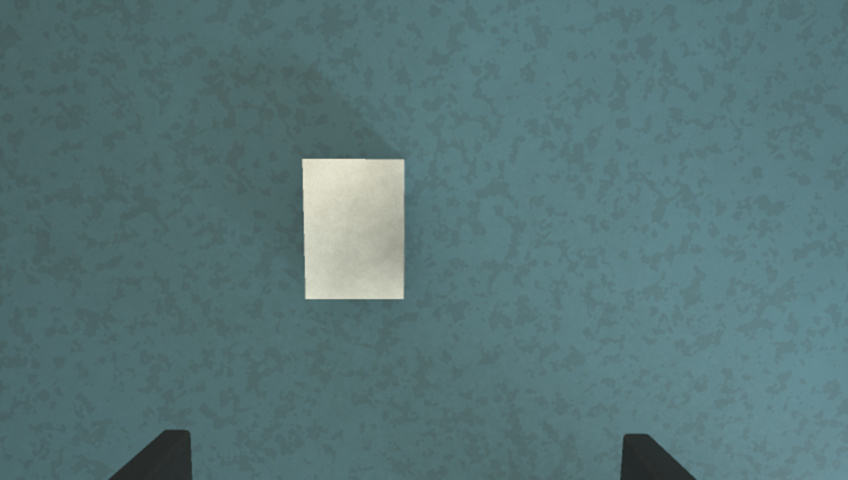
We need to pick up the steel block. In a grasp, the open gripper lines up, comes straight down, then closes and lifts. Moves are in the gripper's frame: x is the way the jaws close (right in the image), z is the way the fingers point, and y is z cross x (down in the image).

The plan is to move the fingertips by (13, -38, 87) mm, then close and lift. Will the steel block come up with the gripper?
No.
